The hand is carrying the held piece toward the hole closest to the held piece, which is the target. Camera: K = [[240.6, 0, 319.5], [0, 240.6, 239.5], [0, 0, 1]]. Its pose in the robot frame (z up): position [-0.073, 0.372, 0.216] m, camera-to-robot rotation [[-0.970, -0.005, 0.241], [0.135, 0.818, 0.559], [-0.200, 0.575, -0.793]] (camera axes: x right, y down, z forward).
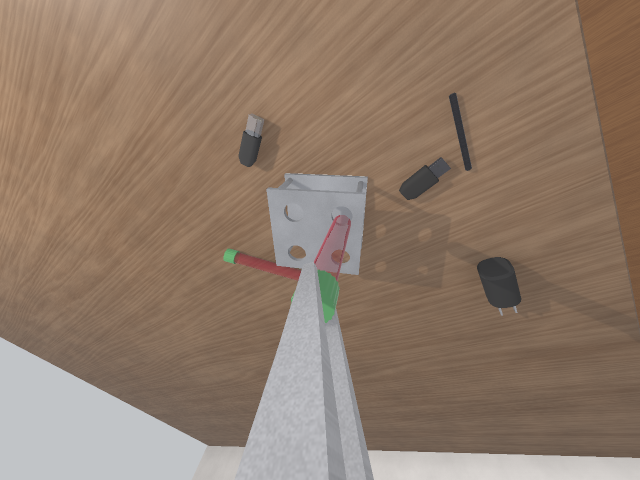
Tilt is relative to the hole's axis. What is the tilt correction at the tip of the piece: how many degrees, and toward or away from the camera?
8° toward the camera
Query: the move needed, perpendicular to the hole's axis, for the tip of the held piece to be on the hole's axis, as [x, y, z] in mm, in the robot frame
[1.9, 0.4, 0.1]
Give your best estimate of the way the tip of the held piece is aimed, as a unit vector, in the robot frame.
[0.03, 0.22, -0.97]
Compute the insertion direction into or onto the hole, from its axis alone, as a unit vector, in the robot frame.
[0.01, 0.09, -1.00]
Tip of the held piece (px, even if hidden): (342, 223)
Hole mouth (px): (341, 216)
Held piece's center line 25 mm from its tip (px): (337, 235)
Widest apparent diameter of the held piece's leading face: 16 px
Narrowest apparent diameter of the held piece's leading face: 15 px
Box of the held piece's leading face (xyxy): [334, 215, 350, 230]
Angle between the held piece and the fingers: 19°
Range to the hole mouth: 19.4 cm
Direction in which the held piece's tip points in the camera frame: [0.19, -0.38, 0.91]
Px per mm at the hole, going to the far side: 1.1
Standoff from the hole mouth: 13.4 mm
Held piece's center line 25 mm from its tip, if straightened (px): (337, 239)
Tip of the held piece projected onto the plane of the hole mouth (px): (344, 215)
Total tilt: 8°
